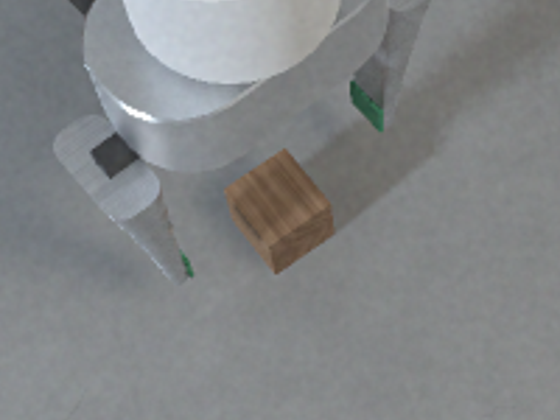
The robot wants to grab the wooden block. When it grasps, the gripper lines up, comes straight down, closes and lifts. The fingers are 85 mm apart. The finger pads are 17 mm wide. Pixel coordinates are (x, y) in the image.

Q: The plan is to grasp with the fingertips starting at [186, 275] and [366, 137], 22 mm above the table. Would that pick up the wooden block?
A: Yes.
